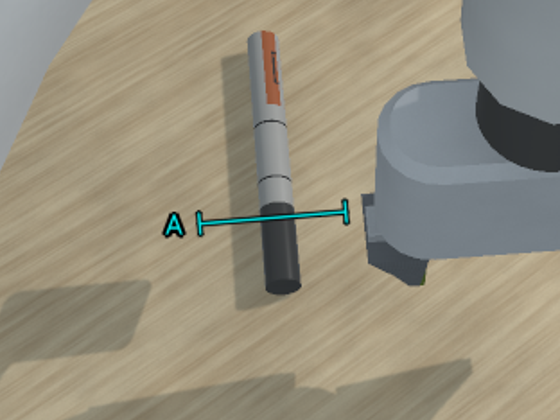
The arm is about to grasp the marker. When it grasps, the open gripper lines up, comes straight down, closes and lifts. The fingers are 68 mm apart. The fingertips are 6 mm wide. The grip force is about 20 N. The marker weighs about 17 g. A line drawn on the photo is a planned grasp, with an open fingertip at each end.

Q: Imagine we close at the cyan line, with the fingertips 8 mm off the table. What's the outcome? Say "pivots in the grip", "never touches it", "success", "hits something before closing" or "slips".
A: success
